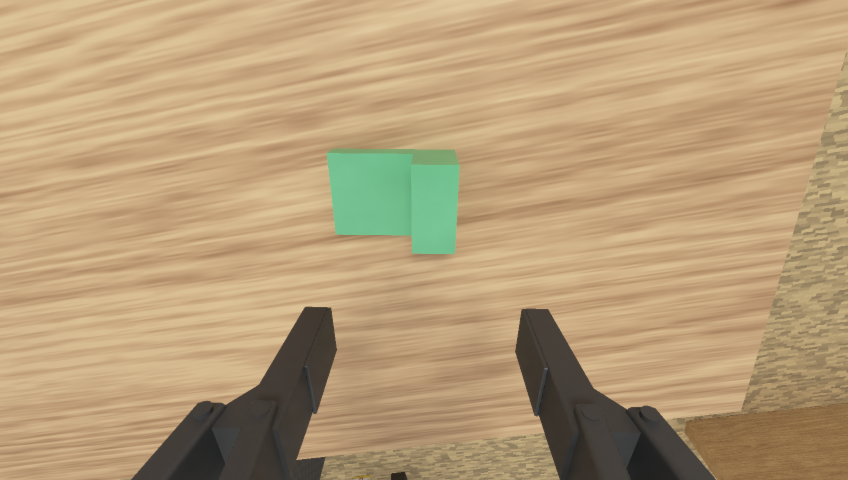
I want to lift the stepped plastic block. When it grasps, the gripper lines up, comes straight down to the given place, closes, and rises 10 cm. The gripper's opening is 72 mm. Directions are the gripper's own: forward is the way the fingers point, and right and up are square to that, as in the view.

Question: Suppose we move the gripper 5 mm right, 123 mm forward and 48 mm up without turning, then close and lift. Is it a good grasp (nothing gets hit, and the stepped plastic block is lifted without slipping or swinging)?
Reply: Yes.

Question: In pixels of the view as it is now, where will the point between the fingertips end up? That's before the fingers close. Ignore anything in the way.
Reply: (435, 143)
